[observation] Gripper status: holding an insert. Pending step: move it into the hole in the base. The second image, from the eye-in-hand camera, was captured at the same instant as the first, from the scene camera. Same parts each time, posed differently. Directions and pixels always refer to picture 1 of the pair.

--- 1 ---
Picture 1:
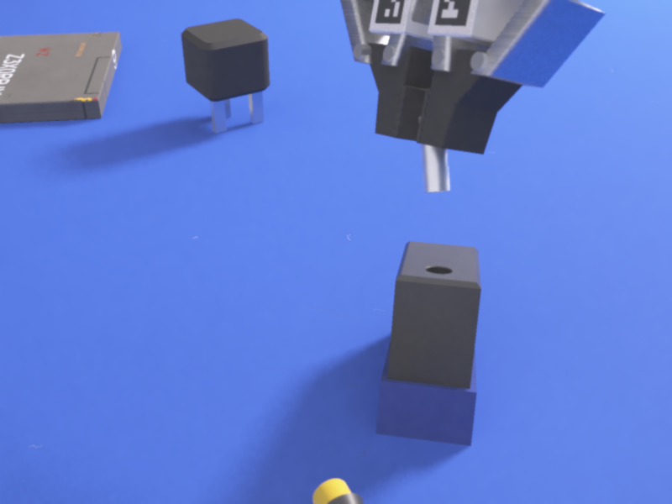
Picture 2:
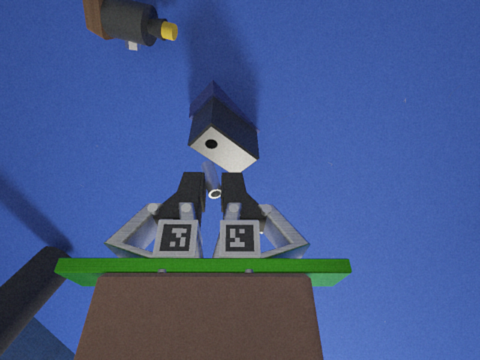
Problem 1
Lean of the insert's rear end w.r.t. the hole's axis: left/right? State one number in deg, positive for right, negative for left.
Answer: -9
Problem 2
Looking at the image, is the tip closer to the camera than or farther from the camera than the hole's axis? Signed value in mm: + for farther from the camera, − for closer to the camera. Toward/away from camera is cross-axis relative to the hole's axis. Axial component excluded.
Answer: -2.9
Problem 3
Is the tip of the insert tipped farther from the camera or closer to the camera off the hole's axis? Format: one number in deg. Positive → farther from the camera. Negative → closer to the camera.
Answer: -12
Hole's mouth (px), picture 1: (438, 269)
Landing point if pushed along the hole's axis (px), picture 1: (429, 271)
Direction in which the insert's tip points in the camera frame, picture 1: [0.07, 1.00, 0.03]

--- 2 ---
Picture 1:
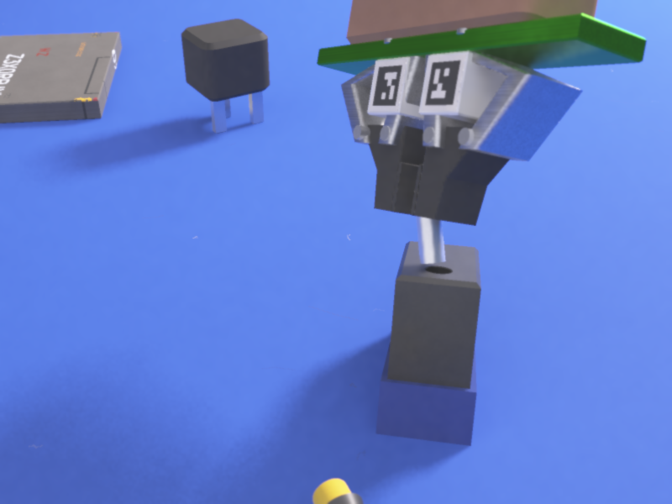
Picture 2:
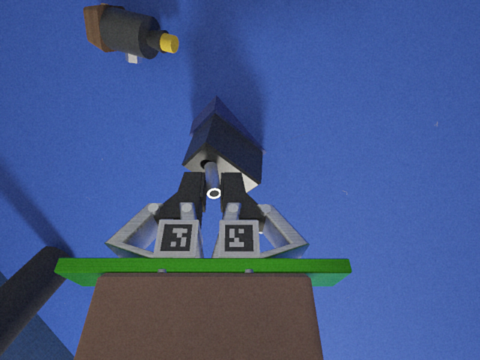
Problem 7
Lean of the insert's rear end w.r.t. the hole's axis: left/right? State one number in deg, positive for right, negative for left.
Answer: -10
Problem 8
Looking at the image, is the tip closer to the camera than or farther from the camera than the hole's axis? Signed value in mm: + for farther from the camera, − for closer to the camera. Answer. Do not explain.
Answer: +1.9
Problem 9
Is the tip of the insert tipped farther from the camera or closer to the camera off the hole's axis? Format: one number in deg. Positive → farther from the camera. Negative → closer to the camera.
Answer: -11
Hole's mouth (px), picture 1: (438, 269)
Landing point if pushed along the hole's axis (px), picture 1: (432, 267)
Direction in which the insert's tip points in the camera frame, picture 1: [0.10, 0.99, 0.06]

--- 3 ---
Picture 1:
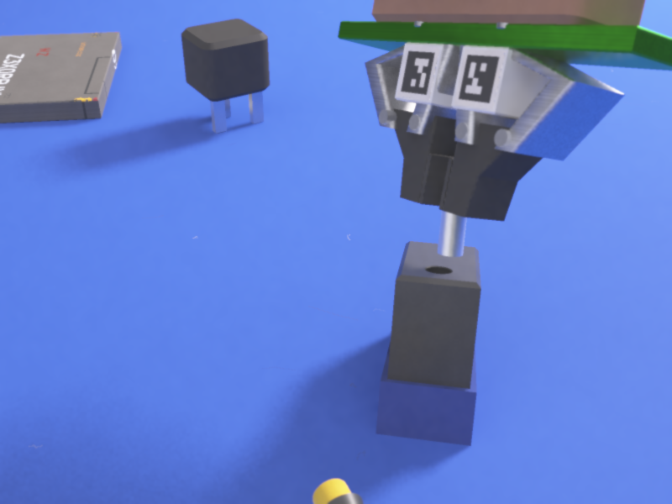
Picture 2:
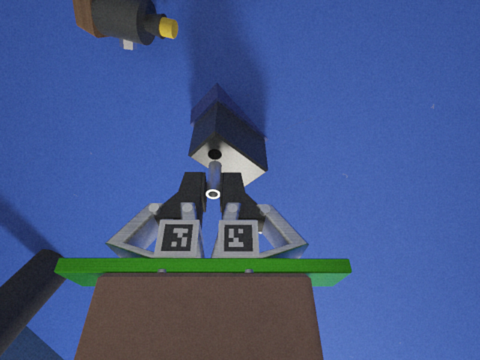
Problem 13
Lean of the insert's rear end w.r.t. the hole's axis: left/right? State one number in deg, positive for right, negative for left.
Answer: 0
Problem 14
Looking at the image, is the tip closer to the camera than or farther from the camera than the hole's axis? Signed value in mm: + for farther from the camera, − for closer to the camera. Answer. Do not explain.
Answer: +3.2
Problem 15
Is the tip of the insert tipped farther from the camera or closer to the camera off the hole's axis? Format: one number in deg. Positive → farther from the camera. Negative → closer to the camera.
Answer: -1
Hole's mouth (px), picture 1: (438, 269)
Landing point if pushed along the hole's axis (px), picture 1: (448, 267)
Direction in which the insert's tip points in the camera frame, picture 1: [-0.06, 0.97, 0.25]

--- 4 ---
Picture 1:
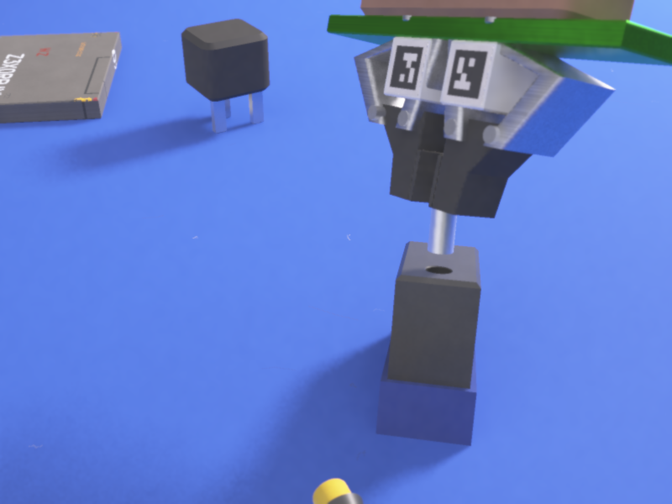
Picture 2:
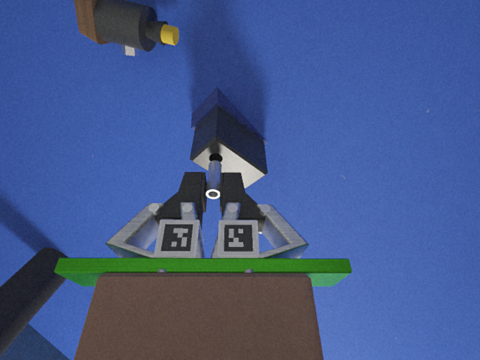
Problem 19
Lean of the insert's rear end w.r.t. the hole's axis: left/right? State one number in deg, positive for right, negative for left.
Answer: 0
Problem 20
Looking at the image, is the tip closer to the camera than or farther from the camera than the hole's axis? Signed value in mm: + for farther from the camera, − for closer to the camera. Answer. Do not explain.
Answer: 0.0
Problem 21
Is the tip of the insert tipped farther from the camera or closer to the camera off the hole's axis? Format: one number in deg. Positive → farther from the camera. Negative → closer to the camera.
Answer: 0
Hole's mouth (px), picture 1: (438, 269)
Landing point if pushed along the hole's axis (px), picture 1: (438, 269)
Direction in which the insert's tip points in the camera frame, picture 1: [-0.06, 0.96, 0.27]

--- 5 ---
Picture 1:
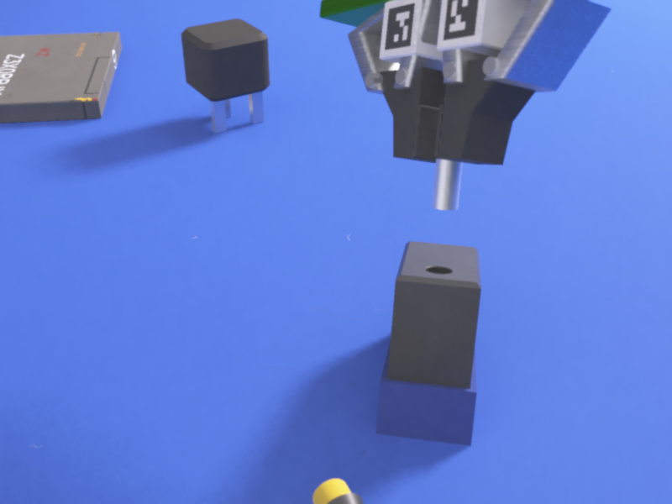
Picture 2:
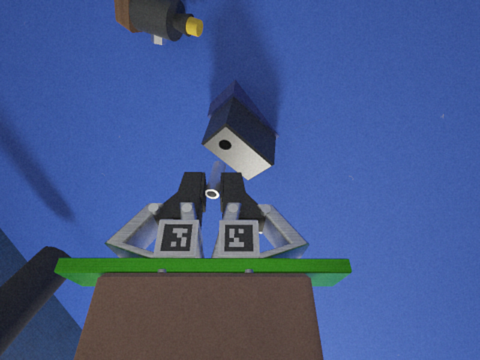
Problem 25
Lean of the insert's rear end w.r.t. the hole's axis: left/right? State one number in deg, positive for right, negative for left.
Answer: 0
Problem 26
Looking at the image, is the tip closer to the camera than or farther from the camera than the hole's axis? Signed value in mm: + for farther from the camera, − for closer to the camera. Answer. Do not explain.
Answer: +0.1
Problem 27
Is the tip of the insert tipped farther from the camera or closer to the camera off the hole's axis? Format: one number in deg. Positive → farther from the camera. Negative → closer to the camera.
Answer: 0
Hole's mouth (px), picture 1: (438, 269)
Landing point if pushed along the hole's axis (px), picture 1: (438, 269)
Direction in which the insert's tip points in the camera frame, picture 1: [-0.06, 0.96, 0.27]
